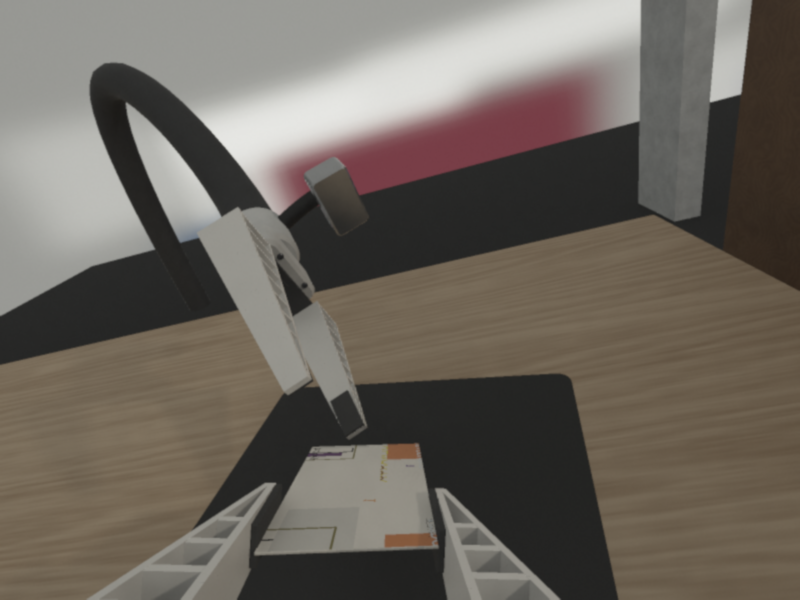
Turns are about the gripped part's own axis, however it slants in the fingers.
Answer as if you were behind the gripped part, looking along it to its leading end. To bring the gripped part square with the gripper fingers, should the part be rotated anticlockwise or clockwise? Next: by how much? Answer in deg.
4 deg clockwise
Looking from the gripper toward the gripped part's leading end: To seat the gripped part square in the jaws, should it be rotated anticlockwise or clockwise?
clockwise
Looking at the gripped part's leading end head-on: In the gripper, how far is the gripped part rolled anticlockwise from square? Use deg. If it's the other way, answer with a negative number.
-4
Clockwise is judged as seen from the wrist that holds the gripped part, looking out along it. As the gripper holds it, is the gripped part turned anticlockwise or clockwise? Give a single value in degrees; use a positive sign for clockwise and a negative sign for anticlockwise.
-4
